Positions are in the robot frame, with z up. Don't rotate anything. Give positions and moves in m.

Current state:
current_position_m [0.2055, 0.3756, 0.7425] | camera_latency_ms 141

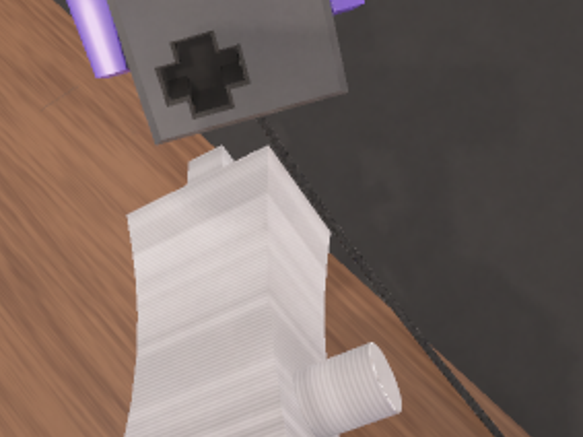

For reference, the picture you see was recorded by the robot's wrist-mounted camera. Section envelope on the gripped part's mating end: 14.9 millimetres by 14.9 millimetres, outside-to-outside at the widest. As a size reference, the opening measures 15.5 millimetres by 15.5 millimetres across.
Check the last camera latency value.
141 ms
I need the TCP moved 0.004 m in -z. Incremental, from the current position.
[0.0000, 0.0000, -0.0040]
